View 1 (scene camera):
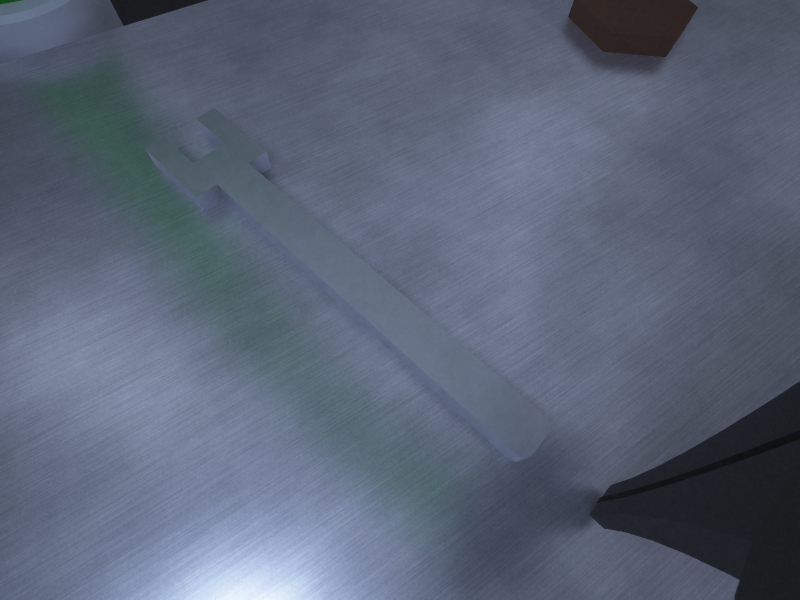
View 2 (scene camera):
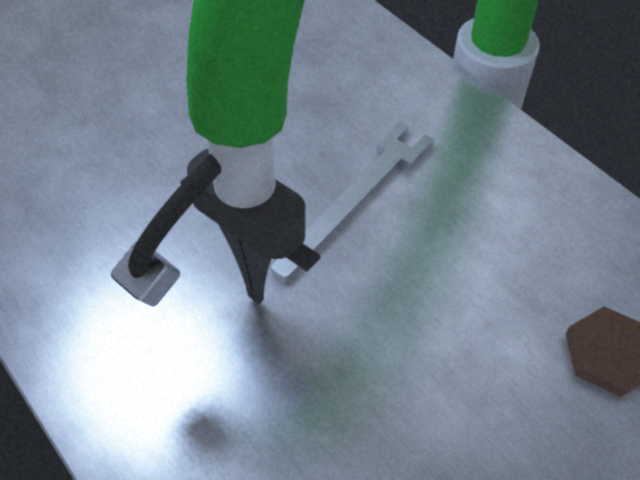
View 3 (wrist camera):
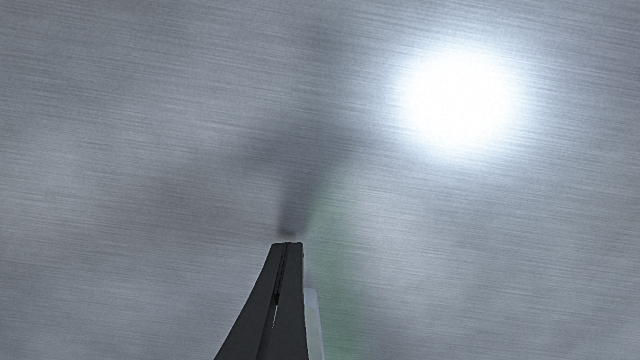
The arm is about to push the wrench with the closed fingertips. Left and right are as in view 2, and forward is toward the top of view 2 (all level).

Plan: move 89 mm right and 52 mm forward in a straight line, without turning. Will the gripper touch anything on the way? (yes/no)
yes
